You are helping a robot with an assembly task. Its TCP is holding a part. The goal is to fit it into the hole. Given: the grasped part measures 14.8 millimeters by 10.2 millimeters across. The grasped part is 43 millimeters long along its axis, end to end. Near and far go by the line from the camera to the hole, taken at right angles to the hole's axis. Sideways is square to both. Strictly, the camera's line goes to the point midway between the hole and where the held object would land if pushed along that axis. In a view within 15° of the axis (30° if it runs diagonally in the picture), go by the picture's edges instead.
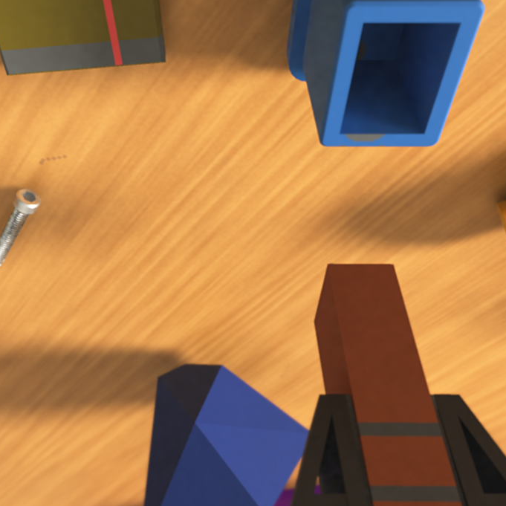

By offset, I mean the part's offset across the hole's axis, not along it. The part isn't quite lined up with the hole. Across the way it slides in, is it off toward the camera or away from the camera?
away

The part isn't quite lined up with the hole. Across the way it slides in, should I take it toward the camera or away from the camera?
toward

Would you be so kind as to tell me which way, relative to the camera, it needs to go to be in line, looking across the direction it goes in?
Toward the camera

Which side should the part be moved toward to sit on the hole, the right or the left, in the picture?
right

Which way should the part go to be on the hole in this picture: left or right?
right
